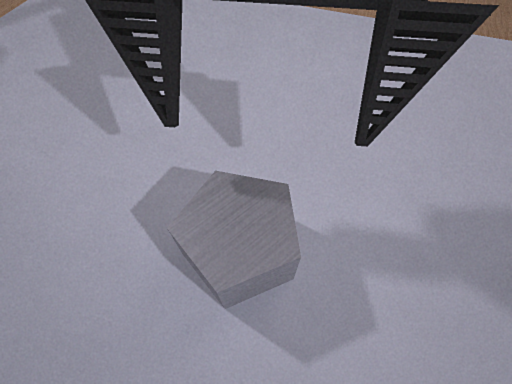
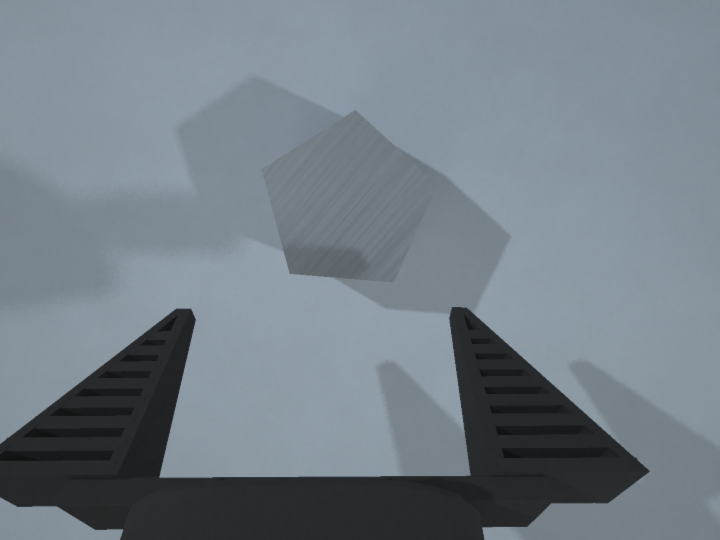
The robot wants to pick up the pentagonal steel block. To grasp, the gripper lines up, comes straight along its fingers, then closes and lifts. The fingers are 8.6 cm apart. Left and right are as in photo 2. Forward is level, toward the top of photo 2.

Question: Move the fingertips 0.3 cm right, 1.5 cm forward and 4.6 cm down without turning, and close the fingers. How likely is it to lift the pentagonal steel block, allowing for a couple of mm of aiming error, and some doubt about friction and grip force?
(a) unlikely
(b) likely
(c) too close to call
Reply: c

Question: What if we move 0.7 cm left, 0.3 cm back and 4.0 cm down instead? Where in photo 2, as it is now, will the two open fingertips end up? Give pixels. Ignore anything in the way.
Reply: [211, 293] and [413, 292]

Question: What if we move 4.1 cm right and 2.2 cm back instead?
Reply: [317, 374] and [566, 373]

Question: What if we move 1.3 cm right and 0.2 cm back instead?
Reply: [232, 320] and [488, 319]

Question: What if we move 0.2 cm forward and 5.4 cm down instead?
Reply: [236, 275] and [426, 274]
